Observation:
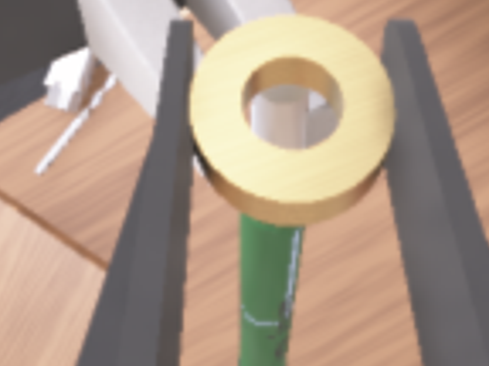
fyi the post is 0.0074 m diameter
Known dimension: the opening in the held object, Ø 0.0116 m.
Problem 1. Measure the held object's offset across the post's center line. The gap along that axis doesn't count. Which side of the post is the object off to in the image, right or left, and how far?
Right, 1 mm

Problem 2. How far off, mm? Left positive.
-1 mm

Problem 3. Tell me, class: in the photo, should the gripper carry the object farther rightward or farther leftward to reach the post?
It should carry it farther leftward.

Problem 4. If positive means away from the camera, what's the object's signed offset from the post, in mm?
-9 mm

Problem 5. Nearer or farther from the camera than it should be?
nearer
